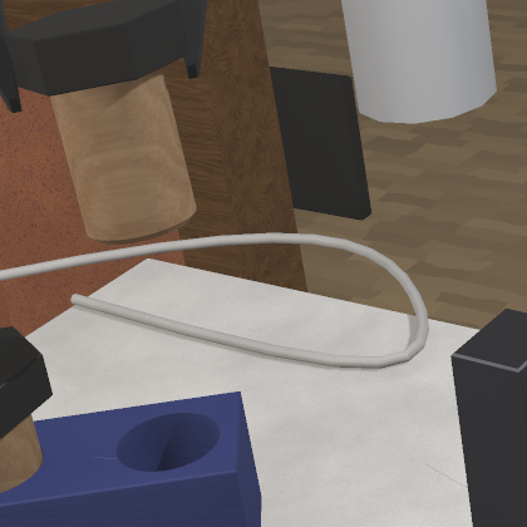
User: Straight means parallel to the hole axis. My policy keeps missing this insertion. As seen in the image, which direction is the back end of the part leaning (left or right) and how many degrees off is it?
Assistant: Left, 2 degrees
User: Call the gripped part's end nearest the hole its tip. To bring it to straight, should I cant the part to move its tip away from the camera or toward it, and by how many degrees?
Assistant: Tip away from the camera, 7°
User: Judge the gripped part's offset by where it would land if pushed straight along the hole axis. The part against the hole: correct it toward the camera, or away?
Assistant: away
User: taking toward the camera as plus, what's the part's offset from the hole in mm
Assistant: +11.8 mm
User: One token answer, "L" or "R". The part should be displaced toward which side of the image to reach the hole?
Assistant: L
